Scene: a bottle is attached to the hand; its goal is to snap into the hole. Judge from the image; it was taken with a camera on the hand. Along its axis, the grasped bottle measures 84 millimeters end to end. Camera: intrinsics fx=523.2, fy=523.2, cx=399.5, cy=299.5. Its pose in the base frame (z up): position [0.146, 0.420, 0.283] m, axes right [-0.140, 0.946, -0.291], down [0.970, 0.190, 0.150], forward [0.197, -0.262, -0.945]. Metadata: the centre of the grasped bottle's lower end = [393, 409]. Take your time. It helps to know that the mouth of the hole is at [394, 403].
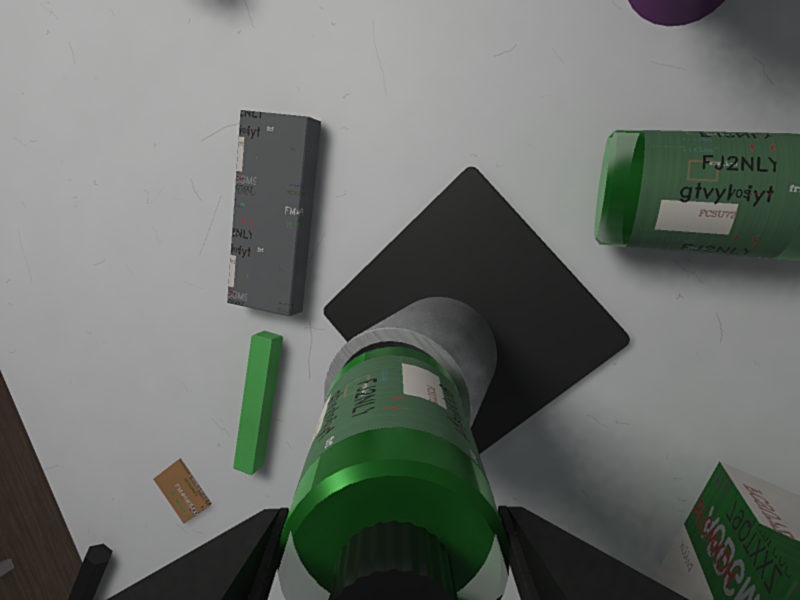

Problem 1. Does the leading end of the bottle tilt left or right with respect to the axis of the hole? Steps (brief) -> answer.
Leading end at [393, 409]
50 mm back along its center line: [393, 501]
If it were straight, that would be at [325, 488]
The difference has a component of 65.2 px right
At about 4.29 px/mm, that's 65.2 / 4.29 = 15.2 mm
Its back end leans asin(15.2 / 50) = 18° that way, so its leading end points left
So: left
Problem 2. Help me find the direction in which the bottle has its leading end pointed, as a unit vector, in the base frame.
[0.01, -0.31, -0.95]
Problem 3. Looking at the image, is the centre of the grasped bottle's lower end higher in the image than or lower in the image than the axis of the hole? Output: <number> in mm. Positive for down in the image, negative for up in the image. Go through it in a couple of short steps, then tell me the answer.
Leading end at [393, 409], hole at [394, 403]
Gap along the axis ≈ 12.3 mm
Pushed straight in, it lands at [404, 397]
Its miss has a component of 7.9 px up in the image
Scale that way ≈ 2.85 px/mm
Offset = 7.9 / 2.85 = 2.8 mm
So: -2.8
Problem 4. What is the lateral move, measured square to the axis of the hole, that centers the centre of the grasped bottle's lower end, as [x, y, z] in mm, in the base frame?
[3.3, -3.1, 0.0]
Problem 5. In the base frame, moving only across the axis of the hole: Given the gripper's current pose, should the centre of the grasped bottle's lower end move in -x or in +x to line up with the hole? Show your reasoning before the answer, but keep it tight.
Move right ≈ -3.5 mm, along [-0.15, 0.99, 0.00]
Move down in the image ≈ 2.8 mm, along [0.99, 0.15, 0.00]
x: -3.5 × -0.15 + 2.8 × 0.99 = 3.3 mm
So: +x
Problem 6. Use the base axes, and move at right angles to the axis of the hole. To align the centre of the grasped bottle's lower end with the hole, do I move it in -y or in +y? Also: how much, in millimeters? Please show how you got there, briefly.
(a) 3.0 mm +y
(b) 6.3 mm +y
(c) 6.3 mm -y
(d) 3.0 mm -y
Move right ≈ -3.5 mm, along [-0.15, 0.99, 0.00]
Move down in the image ≈ 2.8 mm, along [0.99, 0.15, 0.00]
y: -3.5 × 0.99 + 2.8 × 0.15 = -3.0 mm
So: d
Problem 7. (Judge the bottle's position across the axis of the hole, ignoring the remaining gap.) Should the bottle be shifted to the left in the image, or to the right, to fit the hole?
It should be shifted to the left.
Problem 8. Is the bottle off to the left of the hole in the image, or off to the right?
It's off to the right.
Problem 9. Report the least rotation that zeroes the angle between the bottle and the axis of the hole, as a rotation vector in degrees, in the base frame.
[18, 0, 0]
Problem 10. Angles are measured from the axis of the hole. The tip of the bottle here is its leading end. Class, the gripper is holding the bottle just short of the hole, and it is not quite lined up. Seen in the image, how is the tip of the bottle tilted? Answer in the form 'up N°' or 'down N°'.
up 2°
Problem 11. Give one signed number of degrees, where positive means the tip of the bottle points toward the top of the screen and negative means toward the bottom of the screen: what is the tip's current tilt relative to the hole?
2
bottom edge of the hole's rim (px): [394, 464]
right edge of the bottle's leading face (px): [453, 408]
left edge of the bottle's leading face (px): [332, 410]
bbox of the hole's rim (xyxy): [335, 341, 457, 464]
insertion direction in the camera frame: [0.29, -0.15, 0.94]
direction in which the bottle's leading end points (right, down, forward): [-0.01, -0.19, 0.98]
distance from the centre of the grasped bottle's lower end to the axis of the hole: 4.5 mm
